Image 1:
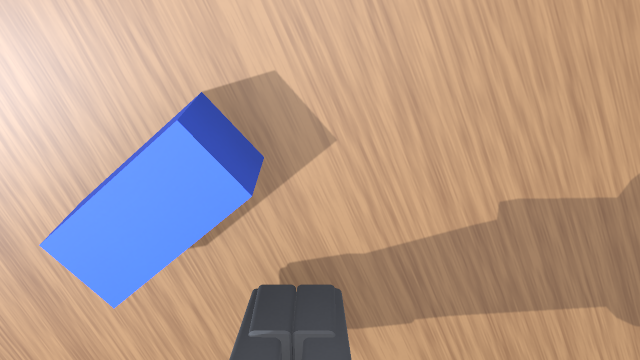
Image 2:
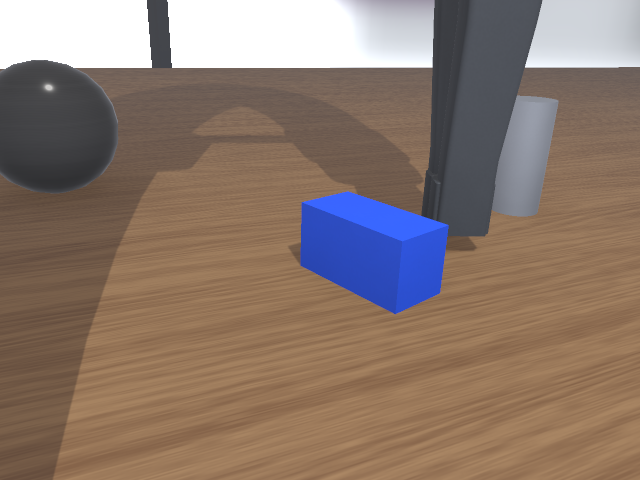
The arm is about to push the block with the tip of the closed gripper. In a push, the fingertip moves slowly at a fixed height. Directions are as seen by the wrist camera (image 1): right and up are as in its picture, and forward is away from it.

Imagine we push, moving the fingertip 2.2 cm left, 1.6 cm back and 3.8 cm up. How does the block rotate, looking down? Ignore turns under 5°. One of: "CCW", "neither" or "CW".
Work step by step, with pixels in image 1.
The push goes from (297, 318) to (205, 179).
In image 1, it goes mostly up.
The center of mass is at (158, 198). Projected to the push's height, it's at (162, 192).
The push's line passes right of the center of mass.
Pushing up, right of the center of mass, turns it counterclockwise.
Answer: CCW
